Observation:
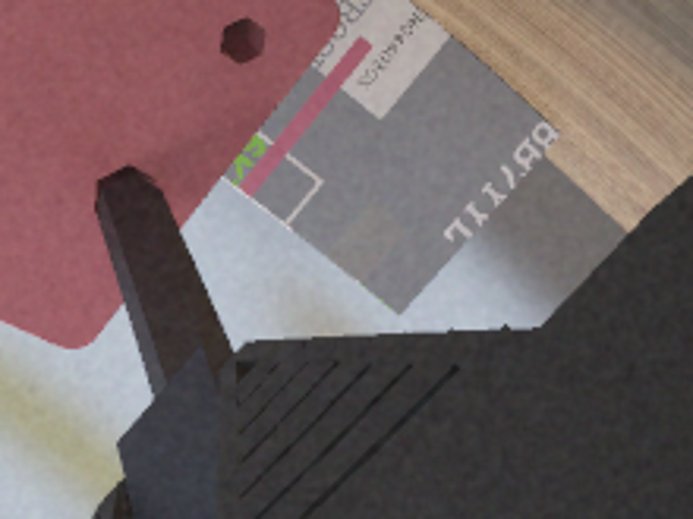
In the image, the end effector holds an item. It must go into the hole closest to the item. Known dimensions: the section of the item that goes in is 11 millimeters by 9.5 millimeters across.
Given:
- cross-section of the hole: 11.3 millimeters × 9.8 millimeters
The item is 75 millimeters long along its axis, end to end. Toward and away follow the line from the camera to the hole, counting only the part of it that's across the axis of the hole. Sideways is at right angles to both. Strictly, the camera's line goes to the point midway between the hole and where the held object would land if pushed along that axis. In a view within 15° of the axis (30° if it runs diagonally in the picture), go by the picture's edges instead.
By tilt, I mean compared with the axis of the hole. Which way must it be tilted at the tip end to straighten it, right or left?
left
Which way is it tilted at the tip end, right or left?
right
